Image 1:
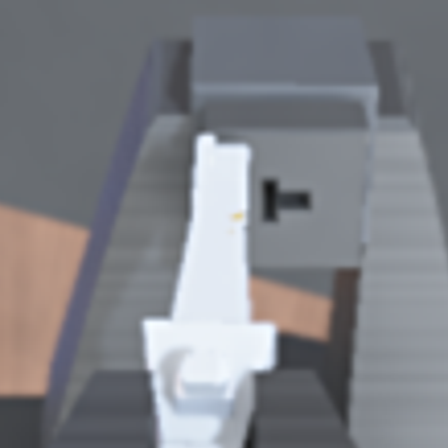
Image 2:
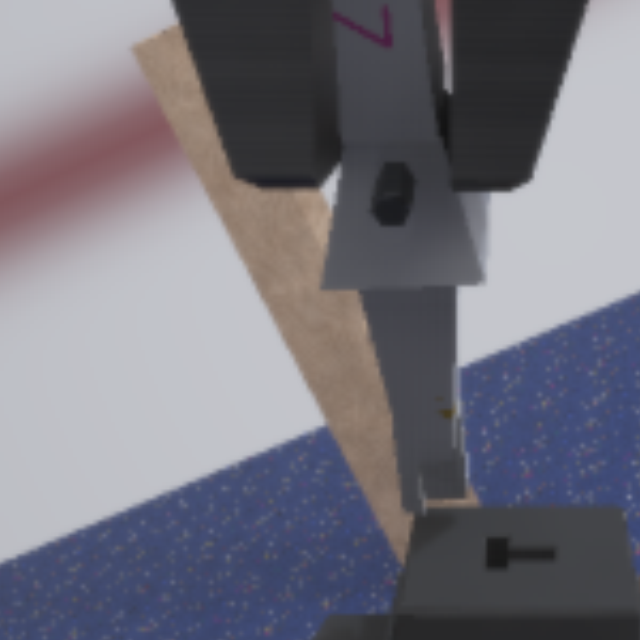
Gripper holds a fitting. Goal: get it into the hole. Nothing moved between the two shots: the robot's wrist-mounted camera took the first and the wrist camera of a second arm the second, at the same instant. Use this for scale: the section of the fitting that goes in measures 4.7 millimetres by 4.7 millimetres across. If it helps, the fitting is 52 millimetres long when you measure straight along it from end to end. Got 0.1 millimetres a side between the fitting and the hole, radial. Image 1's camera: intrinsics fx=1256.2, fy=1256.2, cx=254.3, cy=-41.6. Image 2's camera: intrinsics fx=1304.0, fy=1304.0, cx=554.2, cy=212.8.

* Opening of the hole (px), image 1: (285,201)
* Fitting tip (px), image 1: (223,151)
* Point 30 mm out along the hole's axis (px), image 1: (306,415)
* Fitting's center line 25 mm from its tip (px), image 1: (208,387)
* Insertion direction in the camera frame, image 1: [-0.03, -0.38, 0.93]
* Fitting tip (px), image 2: (437,492)
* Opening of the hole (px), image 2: (519,552)
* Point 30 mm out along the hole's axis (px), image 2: (524,132)
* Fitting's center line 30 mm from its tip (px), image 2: (400,141)
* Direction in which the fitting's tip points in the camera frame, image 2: [0.03, 0.85, 0.52]
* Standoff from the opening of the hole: 1.5 mm
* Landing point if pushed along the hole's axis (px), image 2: (437,510)
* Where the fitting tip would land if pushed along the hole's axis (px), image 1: (223,143)

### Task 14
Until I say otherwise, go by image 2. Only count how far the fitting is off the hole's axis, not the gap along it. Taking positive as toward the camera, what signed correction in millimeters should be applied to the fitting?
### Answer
+6.9 mm

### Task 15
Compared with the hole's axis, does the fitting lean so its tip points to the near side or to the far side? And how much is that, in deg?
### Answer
Far side, 19 degrees

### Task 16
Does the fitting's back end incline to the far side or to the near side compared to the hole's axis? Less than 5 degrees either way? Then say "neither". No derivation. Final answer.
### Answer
Near side

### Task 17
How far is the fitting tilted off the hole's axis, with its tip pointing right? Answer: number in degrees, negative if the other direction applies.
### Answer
4

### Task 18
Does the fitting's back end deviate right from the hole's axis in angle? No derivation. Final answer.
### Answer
No

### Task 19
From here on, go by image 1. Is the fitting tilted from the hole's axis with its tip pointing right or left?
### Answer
Right

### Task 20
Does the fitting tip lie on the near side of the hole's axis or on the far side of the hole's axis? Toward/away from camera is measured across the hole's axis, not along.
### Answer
Near side

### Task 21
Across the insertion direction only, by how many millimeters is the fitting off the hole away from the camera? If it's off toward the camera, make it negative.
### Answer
-7.1 mm
